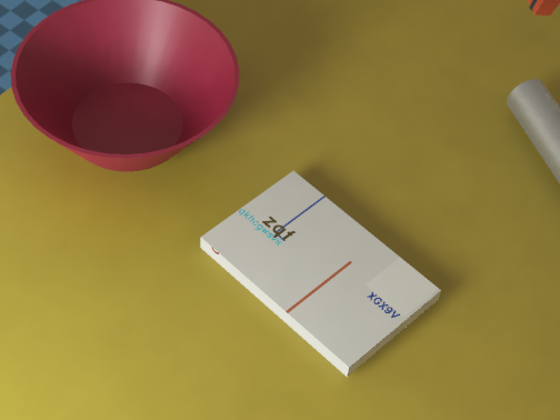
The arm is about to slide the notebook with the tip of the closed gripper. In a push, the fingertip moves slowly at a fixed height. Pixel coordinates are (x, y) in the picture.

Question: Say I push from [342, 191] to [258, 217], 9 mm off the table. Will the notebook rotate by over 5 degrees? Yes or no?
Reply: Yes
